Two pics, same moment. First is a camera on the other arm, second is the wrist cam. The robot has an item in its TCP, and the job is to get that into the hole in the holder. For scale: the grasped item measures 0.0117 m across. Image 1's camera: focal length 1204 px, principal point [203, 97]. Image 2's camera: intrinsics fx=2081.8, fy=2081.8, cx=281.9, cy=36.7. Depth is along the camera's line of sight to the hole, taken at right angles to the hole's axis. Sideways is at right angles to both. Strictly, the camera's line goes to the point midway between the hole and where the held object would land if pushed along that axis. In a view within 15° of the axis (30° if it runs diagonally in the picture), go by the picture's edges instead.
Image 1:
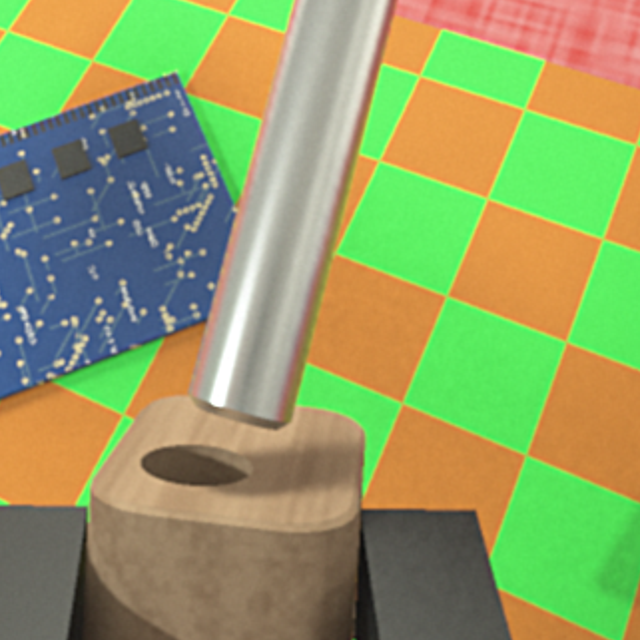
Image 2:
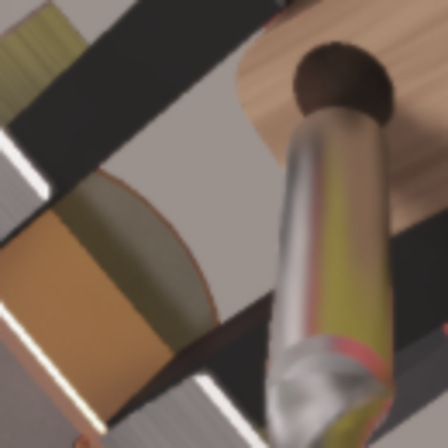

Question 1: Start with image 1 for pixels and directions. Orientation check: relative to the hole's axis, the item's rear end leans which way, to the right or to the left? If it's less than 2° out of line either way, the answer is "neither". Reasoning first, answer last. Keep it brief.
Leading end at [236, 418]
30 mm back along its center line: [305, 155]
If it were straight, that would be at [252, 145]
The difference has a component of 56.0 px to the right
At about 9.04 px/mm, that's 56.0 / 9.04 = 6.2 mm
Its rear end leans asin(6.2 / 30) = 12° that way, so its leading end points to the left
So: Right
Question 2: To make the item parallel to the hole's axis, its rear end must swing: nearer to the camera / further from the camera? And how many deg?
Nearer, 14°
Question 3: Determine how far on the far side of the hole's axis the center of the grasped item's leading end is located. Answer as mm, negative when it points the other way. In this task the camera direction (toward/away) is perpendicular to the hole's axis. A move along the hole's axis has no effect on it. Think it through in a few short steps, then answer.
Image 1: leading end at [236, 418], hole at [196, 464]
Image 2: leading end at [338, 149], hole at [343, 92]
Let g be the gap along the axis, d the offset away from image 1's camera, and s the offset to the right in image 1
s ≈ 4.2 mm
In image 1 it looks 5.1 mm out along the axis: 0.94 g + 0.35 d - 0.01 s = 5.1
In image 2 it looks 5.5 mm out along the axis: 0.51 g - 0.85 d + 0.16 s = 5.5
Solving: g = 6.2 mm, d = -2.0 mm
So: -2.0
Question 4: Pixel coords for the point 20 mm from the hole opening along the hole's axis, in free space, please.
[206, 287]
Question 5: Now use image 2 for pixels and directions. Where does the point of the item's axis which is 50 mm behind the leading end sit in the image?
[330, 379]
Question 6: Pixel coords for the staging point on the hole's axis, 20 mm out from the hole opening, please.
[283, 163]
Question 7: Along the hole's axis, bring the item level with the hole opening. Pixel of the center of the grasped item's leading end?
[355, 127]
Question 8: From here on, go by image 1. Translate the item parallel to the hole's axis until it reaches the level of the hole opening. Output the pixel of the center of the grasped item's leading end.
[233, 473]
